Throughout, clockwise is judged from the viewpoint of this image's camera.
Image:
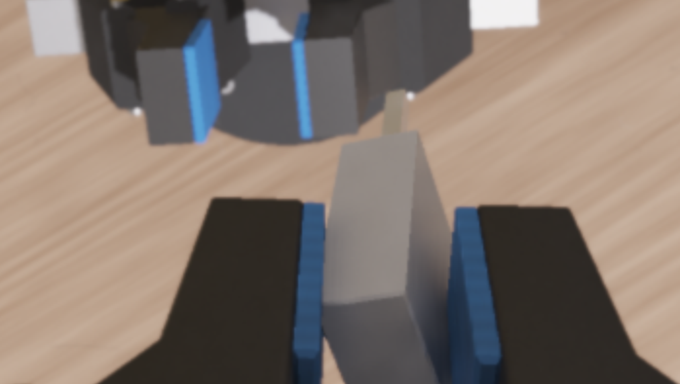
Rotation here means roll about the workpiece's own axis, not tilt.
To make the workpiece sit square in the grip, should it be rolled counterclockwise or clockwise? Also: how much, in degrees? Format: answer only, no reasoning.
19° clockwise
